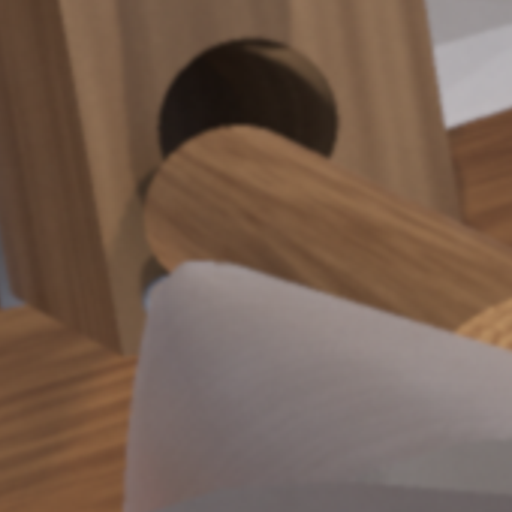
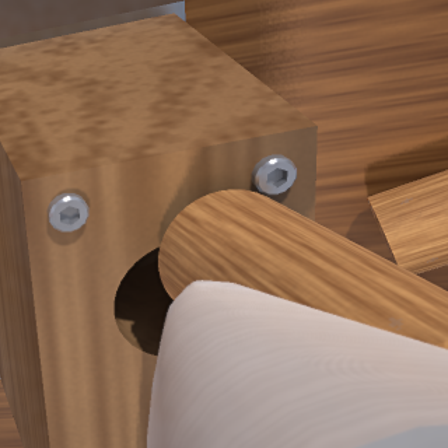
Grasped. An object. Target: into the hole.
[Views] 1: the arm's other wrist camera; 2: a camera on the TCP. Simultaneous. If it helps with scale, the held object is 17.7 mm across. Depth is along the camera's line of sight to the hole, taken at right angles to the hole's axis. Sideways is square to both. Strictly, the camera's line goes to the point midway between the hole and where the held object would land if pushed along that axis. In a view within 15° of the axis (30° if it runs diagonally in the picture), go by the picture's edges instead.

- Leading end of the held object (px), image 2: (227, 255)

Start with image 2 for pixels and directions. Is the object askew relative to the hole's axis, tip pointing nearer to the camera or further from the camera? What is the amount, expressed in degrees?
10° further

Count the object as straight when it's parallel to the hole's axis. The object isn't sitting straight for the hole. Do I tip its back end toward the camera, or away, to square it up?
Away
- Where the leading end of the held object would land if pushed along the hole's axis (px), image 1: (216, 206)

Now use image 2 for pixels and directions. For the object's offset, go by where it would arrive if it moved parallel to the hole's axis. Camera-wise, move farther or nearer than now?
Farther
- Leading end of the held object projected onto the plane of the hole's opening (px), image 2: (217, 243)
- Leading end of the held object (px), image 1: (229, 208)
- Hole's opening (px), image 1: (247, 126)
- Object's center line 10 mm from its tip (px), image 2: (259, 278)
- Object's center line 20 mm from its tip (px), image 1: (316, 265)

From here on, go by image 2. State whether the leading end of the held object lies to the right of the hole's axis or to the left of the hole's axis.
Right

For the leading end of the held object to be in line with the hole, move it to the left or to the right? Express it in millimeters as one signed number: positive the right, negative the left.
-8
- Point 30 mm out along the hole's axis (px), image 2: (274, 431)

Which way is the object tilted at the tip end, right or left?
Left
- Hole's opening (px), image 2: (183, 299)

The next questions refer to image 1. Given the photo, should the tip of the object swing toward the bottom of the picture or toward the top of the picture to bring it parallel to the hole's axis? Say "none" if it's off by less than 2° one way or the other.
Down

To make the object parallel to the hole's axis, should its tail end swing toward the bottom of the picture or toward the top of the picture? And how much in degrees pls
11° up
